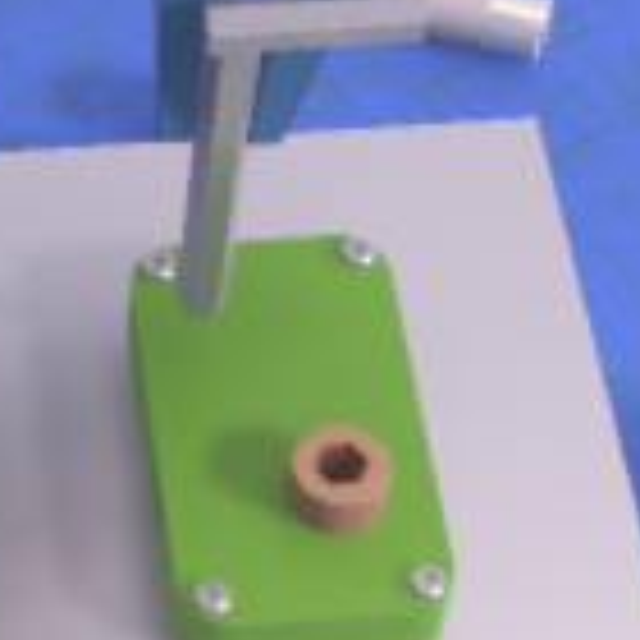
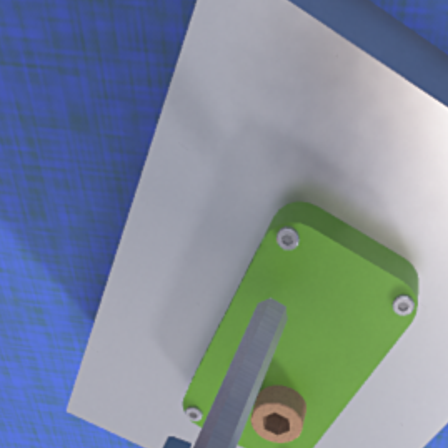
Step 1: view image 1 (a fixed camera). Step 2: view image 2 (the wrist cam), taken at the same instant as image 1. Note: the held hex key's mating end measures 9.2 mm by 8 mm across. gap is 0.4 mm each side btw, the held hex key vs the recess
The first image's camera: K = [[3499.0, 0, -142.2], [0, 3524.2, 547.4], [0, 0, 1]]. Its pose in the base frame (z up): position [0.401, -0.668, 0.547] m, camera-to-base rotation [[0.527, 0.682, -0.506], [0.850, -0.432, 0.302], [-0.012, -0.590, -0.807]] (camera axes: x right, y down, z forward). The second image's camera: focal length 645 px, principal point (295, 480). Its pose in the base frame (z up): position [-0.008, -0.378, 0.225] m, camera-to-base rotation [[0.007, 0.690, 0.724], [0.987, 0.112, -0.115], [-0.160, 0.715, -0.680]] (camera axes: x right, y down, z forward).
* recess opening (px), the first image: (340, 463)
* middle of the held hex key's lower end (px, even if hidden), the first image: (201, 298)
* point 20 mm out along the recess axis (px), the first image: (352, 390)
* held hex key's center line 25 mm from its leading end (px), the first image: (210, 223)
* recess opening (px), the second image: (276, 424)
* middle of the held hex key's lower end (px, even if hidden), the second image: (273, 310)
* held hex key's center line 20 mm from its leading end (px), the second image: (252, 359)
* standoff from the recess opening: 0.08 cm
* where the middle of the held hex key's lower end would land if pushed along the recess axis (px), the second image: (273, 308)
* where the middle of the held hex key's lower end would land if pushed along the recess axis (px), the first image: (200, 301)
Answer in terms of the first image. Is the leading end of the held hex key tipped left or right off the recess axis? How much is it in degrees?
1° left
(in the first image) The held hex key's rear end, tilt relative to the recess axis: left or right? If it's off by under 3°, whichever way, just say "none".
none
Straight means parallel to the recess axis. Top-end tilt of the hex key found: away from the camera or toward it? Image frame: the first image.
The top end is tilted 10° toward the camera.
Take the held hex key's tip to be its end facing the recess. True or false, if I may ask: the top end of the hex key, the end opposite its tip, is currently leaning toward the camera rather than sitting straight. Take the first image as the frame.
True
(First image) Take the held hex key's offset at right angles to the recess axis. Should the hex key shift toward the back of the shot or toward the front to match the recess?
Toward the front
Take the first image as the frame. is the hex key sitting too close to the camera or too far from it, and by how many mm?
too far from the camera, 32.0 mm
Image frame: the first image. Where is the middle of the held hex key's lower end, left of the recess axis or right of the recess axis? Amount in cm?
2.77 cm left
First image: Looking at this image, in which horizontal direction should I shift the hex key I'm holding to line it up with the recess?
To the right.
